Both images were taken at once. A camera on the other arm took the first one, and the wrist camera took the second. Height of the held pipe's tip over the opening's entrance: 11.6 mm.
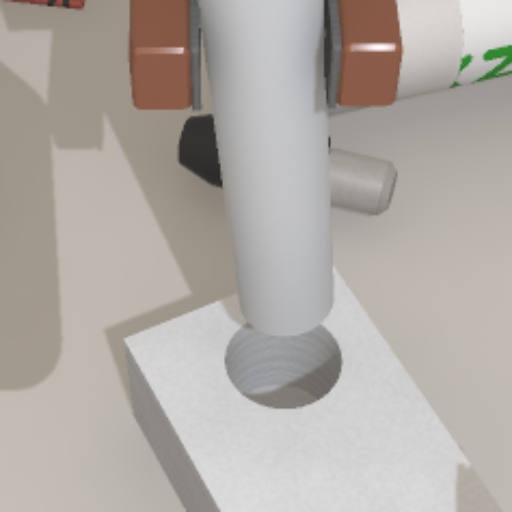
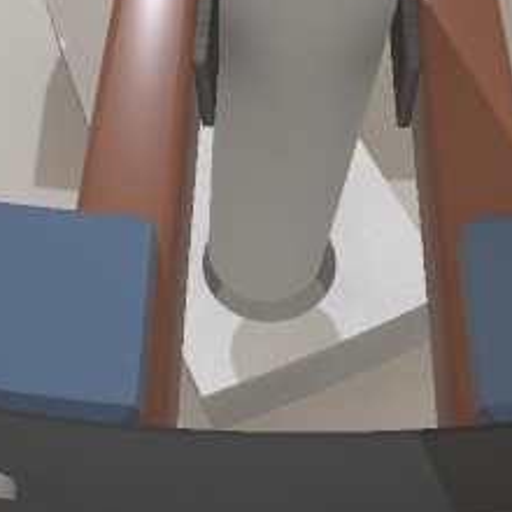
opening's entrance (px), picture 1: [283, 359]
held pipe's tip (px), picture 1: [286, 298]
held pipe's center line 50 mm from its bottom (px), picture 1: [263, 32]
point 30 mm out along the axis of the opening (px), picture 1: [291, 234]
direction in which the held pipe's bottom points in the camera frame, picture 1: [0.09, 0.51, 0.85]
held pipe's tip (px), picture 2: [265, 250]
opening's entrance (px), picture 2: [269, 262]
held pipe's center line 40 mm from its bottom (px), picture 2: [293, 80]
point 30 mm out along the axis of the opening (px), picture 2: [262, 159]
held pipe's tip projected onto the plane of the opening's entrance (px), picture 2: [267, 282]
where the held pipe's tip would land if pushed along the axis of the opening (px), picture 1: [283, 343]

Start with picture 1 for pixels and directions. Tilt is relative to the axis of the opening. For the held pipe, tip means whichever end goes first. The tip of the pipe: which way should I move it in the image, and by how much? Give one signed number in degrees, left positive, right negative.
5°

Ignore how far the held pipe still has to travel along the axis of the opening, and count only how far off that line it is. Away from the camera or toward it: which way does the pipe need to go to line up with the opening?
toward

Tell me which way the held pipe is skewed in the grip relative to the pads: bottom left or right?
right

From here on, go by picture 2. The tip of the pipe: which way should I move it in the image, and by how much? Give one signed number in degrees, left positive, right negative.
-5°

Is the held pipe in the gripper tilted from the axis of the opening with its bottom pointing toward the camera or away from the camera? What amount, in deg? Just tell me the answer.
away, 1°
